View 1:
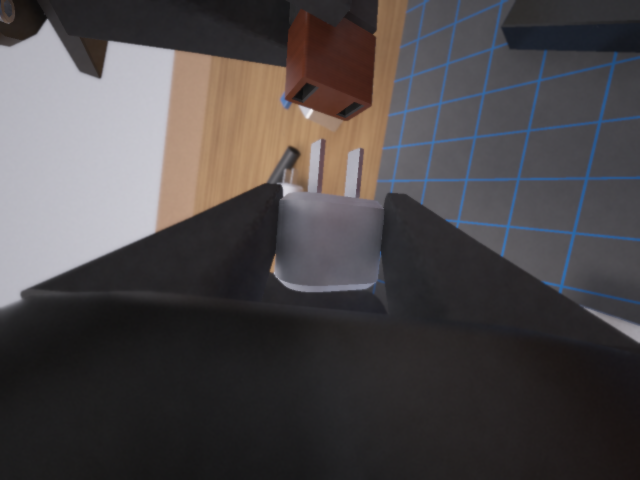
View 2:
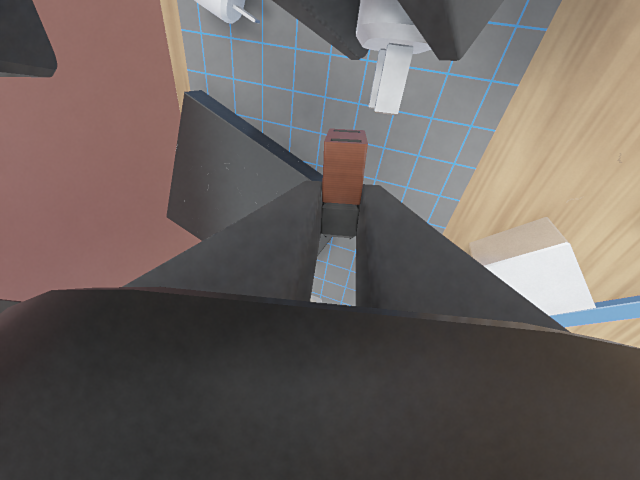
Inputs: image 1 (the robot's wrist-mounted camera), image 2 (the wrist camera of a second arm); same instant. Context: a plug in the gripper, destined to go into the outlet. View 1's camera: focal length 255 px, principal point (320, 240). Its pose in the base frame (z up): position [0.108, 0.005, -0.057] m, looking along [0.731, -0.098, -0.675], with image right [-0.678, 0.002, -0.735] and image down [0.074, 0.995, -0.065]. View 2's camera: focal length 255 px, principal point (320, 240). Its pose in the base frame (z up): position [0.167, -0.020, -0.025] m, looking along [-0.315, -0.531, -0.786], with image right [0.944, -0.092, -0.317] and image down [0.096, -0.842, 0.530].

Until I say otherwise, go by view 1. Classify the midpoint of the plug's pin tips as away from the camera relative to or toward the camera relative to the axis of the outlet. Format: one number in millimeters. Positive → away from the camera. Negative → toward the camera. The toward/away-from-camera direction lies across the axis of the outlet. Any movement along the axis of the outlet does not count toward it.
13.3
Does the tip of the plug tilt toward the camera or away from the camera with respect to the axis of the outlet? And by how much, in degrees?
4° toward
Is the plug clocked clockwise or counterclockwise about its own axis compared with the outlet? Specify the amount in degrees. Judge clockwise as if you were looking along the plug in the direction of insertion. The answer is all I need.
4° counterclockwise
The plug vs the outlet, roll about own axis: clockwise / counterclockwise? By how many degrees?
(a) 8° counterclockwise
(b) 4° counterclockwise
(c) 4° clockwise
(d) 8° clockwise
b
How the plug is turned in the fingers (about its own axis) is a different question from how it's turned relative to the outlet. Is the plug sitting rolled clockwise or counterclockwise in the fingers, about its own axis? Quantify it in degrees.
29° clockwise
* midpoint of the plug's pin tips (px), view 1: (338, 145)
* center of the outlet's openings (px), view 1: (328, 102)
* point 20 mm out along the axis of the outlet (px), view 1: (323, 185)
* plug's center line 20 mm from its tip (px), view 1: (332, 214)
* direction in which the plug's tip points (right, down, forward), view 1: [0.08, -0.99, -0.08]
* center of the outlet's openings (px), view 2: (346, 135)
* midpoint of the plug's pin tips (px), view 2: (381, 111)
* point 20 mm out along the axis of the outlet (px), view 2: (353, 44)
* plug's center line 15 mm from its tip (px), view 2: (395, 48)
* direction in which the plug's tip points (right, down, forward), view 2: [-0.11, 0.84, 0.53]
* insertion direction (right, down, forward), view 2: [-0.03, 0.84, 0.55]
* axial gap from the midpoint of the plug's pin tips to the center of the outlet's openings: 5.3 mm
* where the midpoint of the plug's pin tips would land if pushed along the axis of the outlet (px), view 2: (378, 130)
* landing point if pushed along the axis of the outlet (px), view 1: (339, 127)
